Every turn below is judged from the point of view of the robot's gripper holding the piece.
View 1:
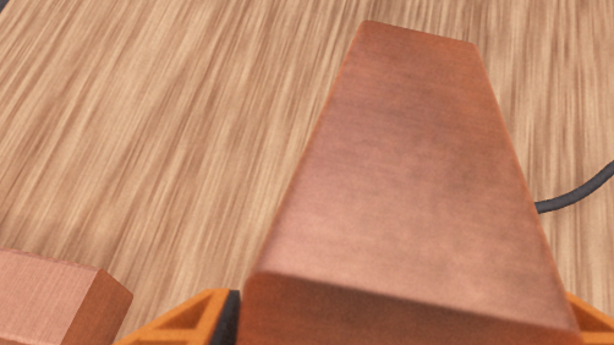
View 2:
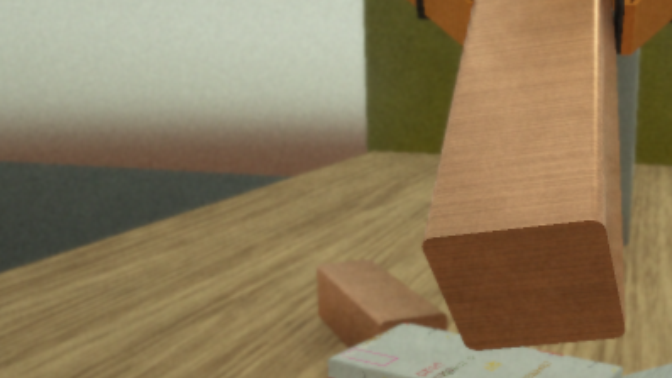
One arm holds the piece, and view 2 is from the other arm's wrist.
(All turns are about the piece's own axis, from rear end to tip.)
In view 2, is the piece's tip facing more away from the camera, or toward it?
toward

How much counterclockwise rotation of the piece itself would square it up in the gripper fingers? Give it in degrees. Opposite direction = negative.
12
